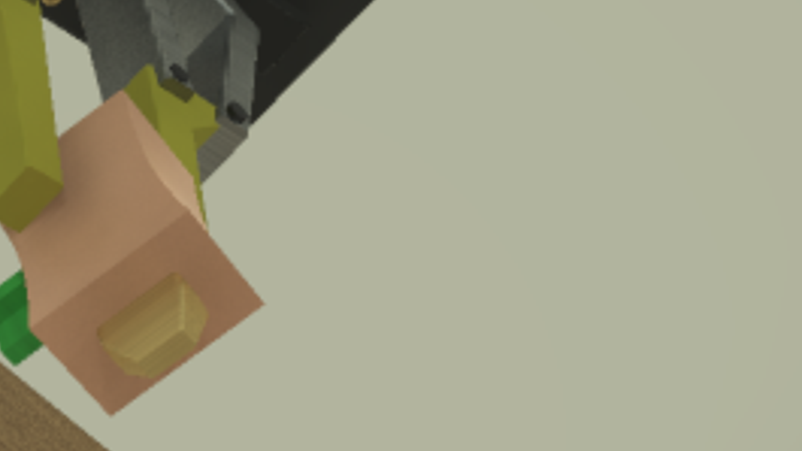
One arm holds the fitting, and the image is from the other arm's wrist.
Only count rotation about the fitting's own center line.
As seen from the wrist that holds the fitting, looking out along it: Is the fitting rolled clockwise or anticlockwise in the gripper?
Anticlockwise
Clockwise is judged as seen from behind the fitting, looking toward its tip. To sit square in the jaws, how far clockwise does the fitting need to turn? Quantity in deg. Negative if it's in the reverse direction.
17.6
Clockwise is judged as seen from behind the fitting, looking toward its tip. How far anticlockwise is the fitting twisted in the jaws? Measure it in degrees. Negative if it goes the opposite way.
17.6
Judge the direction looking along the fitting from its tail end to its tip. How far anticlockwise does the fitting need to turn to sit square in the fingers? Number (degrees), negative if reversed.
-17.6
